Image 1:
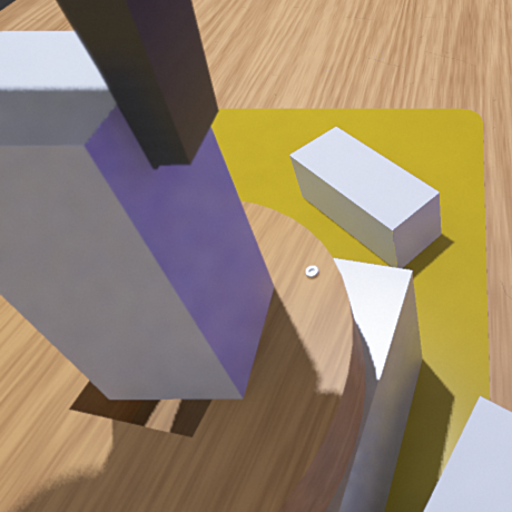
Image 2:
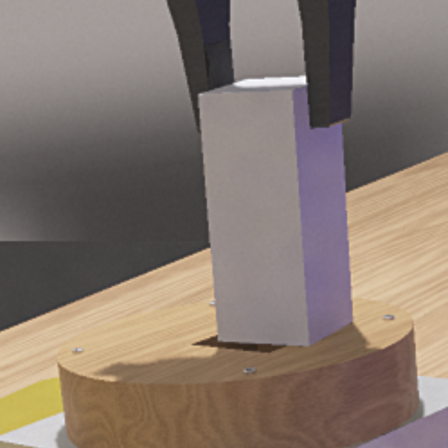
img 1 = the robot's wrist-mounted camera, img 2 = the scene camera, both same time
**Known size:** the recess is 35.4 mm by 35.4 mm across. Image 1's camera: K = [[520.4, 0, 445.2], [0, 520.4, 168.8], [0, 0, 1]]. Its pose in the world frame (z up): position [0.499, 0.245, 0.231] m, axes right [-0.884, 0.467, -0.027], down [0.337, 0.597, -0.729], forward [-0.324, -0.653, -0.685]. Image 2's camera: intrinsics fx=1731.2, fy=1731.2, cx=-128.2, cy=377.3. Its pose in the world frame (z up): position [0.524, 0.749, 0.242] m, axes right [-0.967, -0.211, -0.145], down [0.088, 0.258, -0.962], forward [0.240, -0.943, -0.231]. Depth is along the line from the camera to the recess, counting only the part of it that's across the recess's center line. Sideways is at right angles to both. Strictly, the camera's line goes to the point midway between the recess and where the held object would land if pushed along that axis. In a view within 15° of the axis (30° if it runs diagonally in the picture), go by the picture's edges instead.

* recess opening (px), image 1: (169, 357)
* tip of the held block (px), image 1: (199, 338)
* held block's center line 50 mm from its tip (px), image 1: (123, 220)
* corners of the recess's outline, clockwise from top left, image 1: (151, 293), (258, 312), (192, 437), (68, 409)
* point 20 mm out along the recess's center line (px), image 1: (138, 318)
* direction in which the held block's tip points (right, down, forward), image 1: [0.00, 0.73, 0.68]
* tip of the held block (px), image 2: (285, 331)
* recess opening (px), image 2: (261, 336)
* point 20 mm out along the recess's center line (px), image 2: (256, 280)
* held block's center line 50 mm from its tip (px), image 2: (275, 189)
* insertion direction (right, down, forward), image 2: [0.14, 0.96, 0.23]
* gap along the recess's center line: 0.6 mm
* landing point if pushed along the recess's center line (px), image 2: (286, 333)
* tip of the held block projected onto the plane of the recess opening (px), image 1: (199, 339)

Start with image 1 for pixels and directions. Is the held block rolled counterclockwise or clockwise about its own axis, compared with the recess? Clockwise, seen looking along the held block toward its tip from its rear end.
counterclockwise

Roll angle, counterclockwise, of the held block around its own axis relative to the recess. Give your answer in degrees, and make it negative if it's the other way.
12.0

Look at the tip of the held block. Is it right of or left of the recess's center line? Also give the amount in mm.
right, 8.4 mm

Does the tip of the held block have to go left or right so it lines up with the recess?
left
